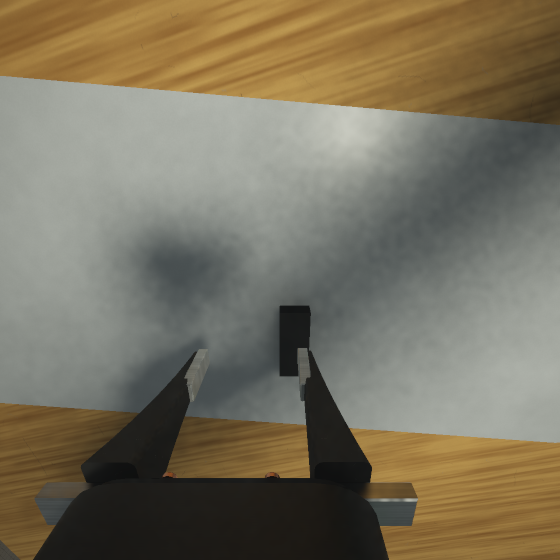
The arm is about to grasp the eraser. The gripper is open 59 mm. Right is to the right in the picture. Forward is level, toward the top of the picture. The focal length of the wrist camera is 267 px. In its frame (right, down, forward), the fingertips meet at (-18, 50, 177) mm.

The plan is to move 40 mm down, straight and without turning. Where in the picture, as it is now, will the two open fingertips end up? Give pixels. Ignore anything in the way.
(221, 326) and (295, 325)

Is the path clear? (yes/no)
no

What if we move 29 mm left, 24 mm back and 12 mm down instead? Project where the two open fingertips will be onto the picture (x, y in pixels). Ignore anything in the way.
(177, 372) and (256, 372)

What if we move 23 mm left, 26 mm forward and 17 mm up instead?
(157, 335) and (259, 334)
